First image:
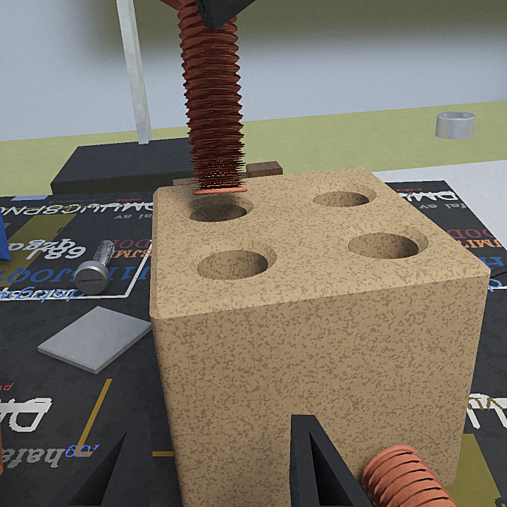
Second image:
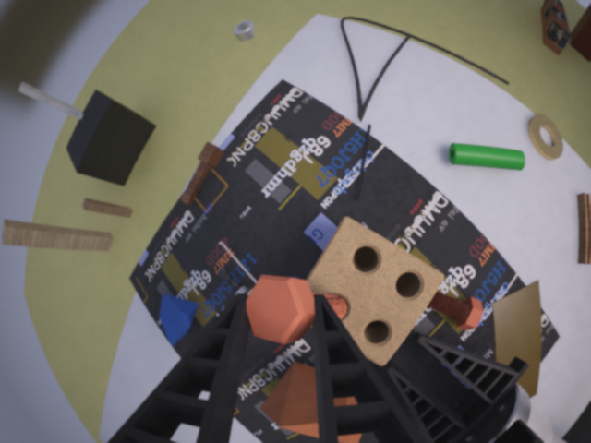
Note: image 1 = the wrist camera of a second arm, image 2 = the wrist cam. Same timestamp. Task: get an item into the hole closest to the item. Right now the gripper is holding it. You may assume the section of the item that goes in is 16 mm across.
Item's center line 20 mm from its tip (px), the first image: (214, 119)
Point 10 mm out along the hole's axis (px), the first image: (214, 173)
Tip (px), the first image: (220, 193)
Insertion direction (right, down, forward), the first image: [0.05, 0.89, 0.45]
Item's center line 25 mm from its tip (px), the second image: (317, 308)
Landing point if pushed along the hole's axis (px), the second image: (335, 306)
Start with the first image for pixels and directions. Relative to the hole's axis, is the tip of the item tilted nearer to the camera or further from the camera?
Nearer
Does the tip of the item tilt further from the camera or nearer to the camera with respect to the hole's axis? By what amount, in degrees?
20° nearer
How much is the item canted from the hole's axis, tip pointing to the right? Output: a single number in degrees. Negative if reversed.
-1
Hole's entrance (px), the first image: (217, 207)
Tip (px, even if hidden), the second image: (334, 308)
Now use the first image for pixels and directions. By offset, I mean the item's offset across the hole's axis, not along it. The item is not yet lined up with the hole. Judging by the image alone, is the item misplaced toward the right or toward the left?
Toward the right
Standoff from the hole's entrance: 4.2 mm
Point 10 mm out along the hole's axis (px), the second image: (332, 311)
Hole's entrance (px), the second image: (334, 307)
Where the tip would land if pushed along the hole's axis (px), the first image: (221, 207)
